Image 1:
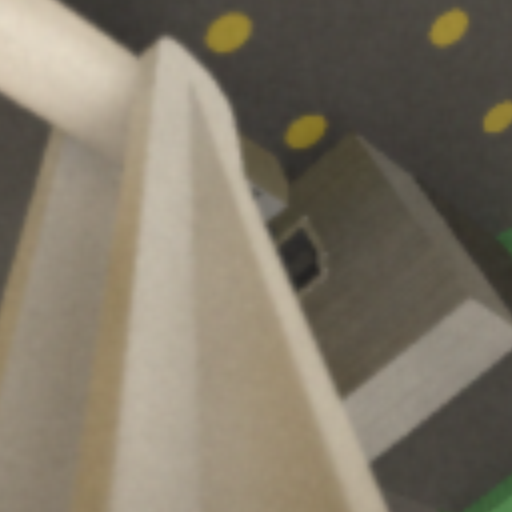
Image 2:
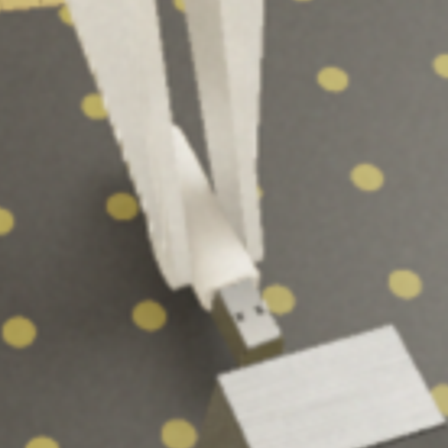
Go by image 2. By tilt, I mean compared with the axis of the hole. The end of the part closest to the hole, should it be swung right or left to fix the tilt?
It should be swung left.
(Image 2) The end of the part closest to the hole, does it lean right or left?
It leans right.
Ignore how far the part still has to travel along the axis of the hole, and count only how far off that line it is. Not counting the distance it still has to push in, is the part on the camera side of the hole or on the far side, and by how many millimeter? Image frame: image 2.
On the far side, 4 mm.
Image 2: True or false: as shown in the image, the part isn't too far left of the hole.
True
